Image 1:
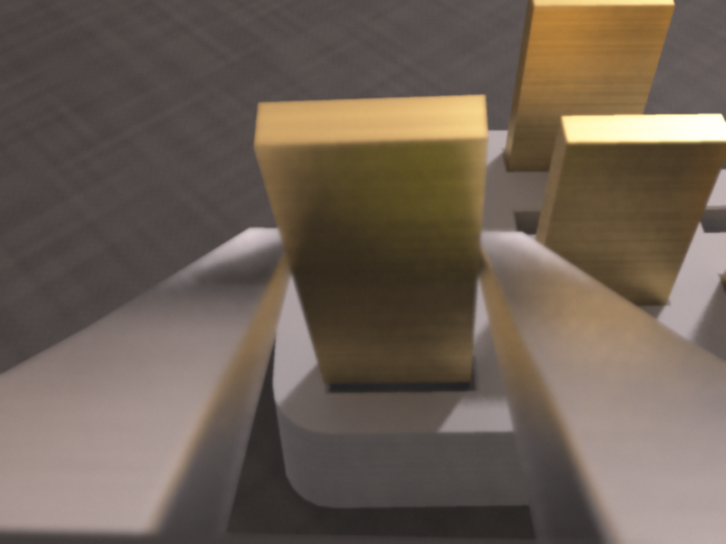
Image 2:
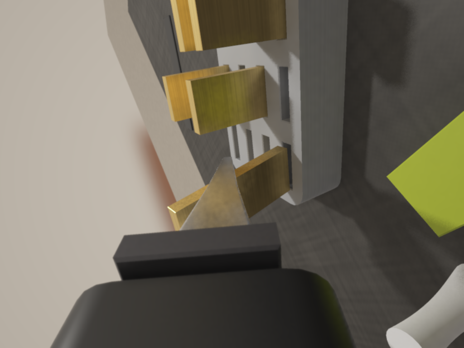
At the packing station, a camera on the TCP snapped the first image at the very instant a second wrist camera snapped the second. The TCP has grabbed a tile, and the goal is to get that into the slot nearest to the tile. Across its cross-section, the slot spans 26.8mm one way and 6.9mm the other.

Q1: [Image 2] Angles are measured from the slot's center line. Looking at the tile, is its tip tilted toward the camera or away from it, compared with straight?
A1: away
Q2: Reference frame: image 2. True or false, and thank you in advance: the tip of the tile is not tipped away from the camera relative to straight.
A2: False
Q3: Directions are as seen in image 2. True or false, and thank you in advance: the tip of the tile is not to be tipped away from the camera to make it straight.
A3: True
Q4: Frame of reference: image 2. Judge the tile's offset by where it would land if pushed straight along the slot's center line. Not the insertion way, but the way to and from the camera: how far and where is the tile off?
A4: 1 mm too far from the camera
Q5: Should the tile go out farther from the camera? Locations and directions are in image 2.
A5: No
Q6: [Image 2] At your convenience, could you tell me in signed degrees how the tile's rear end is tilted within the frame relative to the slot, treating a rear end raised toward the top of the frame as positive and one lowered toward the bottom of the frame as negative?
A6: -8.8°
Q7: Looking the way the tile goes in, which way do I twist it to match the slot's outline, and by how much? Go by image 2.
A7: Counterclockwise, 2.2°
